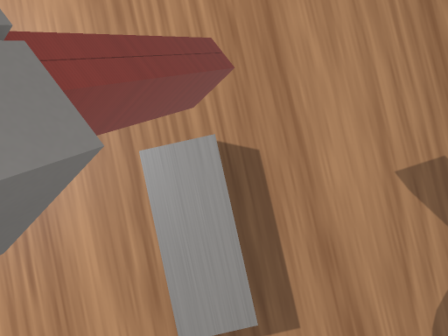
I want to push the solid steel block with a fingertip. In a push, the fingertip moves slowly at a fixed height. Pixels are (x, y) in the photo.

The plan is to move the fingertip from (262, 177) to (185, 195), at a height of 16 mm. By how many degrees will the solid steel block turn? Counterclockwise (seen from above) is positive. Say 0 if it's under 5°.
34

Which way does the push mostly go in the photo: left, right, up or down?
left
